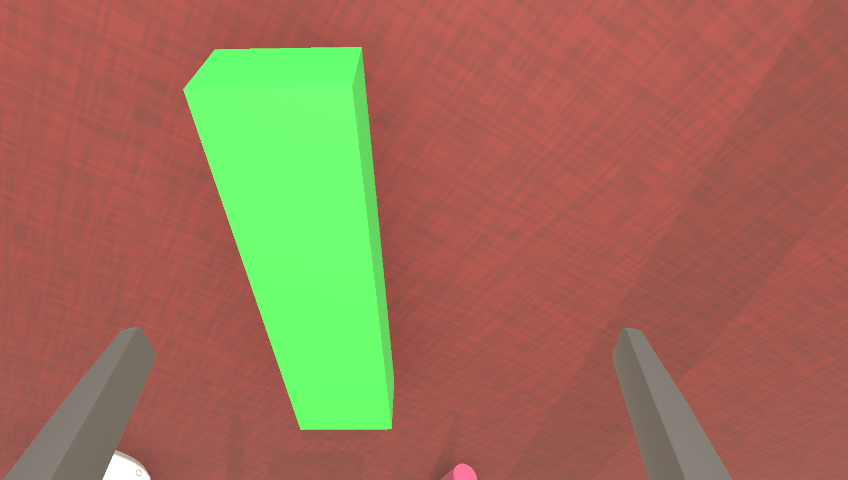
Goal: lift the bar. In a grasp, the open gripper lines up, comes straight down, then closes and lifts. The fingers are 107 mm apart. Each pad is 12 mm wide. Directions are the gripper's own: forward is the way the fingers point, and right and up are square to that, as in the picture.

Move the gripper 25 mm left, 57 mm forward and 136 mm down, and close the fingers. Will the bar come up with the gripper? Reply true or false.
false

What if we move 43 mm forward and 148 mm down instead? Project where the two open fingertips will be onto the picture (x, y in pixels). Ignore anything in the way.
(294, 460) and (517, 461)

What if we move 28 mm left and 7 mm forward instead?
(42, 317) and (490, 317)

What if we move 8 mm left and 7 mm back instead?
(96, 367) and (587, 368)

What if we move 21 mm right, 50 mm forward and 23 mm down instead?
(296, 261) and (620, 261)

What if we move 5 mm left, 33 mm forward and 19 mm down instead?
(198, 290) and (555, 290)

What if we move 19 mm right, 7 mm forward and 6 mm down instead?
(244, 332) and (680, 332)
